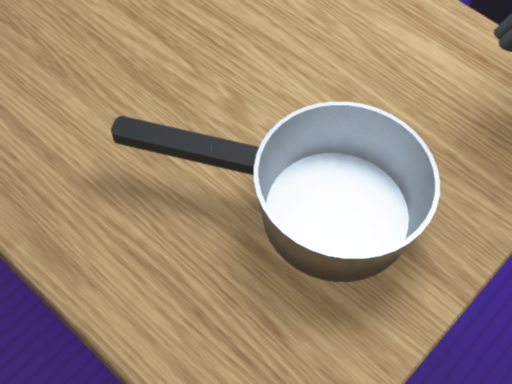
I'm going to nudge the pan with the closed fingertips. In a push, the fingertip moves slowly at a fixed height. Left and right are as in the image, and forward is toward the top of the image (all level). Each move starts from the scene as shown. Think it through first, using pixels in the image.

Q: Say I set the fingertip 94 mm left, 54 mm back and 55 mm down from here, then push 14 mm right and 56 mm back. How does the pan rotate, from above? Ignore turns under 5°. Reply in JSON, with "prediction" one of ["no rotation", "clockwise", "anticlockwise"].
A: Center of mass: (332, 198)
Path: (396, 122) to (418, 171)
Looking along the push, its line passes 81 mm left of the center of mass.
Pushing on the left turns it clockwise.
Answer: {"prediction": "clockwise"}

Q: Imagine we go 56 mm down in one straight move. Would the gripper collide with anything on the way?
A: Path of the gripper's tip: (502, 42) to (484, 81)
Height above the table: 97 mm to 41 mm
Nothing is in the way.
Answer: No.

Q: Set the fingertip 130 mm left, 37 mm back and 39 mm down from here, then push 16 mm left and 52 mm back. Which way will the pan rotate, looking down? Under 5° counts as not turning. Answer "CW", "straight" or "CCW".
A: Center of mass: (332, 198)
Path: (361, 97) to (347, 142)
The line of the push goes through the center of mass.
That leaves almost no lever to turn it.
Answer: straight

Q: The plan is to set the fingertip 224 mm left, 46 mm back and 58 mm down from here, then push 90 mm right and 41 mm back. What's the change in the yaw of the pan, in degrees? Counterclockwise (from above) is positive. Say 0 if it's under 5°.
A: Center of mass: (332, 198)
Path: (260, 115) to (357, 152)
Looking along the push, its line passes 49 mm left of the center of mass.
Pushing on the left turns it clockwise.
Answer: -41

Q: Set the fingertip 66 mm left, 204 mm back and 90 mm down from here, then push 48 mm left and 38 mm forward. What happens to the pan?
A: Center of mass: (332, 198)
Path: (437, 281) to (380, 242)
The line of the push goes through the center of mass.
That leaves almost no lever to turn it.
Answer: It slides along with almost no turn.

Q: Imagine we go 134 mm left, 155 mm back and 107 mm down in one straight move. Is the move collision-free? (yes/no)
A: Path of the gripper's tip: (502, 42) to (354, 240)
Height above the table: 97 mm to -10 mm
After 131 mm, a finger hits the pan at (414, 160).
Answer: no
